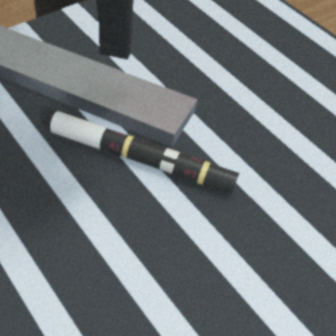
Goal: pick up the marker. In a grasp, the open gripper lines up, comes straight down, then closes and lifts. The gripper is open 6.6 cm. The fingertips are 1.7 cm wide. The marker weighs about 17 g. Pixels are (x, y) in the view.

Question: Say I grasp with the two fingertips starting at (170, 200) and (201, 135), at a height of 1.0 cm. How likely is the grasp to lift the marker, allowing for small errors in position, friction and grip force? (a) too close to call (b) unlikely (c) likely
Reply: a
